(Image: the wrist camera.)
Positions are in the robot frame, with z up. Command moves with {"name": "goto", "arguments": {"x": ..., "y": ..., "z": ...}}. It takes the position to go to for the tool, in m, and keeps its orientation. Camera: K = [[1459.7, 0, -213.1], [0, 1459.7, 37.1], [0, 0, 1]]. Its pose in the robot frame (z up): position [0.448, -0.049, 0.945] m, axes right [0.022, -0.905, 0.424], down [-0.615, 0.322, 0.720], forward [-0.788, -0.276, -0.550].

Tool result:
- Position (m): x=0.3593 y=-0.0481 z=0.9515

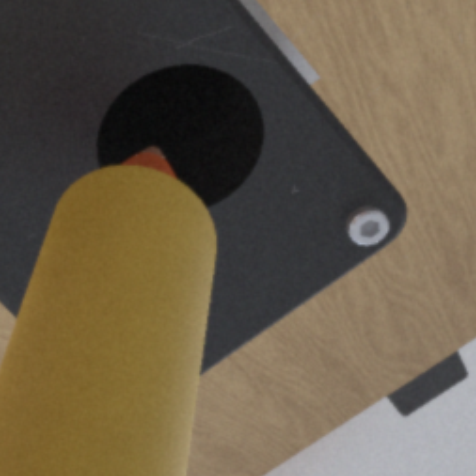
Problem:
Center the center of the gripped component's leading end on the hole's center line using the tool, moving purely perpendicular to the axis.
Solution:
{"name": "goto", "arguments": {"x": 0.3605, "y": -0.0513, "z": 0.9522}}
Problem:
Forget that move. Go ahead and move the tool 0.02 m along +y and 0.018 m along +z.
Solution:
{"name": "goto", "arguments": {"x": 0.3593, "y": -0.0281, "z": 0.9695}}
